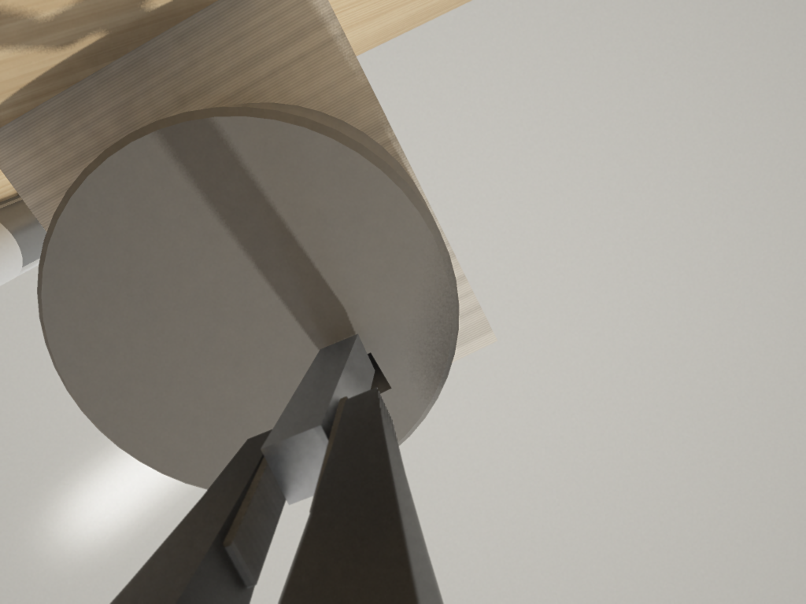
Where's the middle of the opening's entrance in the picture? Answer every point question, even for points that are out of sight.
[361, 380]
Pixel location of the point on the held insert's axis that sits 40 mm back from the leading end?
[311, 449]
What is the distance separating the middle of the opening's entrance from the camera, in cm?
12.4 cm
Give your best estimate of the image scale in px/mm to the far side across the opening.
4.4
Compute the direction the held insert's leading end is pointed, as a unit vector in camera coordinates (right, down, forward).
[0.04, -0.19, 0.98]
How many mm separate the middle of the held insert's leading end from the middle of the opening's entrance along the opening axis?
4 mm
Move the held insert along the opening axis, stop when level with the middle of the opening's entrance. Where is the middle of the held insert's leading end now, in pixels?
[348, 351]
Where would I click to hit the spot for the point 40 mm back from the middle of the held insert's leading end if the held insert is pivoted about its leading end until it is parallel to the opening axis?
[337, 489]
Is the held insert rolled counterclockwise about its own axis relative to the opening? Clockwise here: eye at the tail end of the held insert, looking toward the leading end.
no
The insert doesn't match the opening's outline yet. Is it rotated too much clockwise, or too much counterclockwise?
It's rotated too much clockwise.
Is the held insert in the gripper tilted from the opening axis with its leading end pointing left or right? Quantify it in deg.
right, 5.2°
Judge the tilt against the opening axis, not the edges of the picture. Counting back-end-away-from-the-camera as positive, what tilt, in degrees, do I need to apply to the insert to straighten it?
8.0 degrees
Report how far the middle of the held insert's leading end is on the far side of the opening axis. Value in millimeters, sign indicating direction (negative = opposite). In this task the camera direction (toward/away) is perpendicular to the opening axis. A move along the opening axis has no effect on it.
-6
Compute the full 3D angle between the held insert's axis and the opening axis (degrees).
9.5°
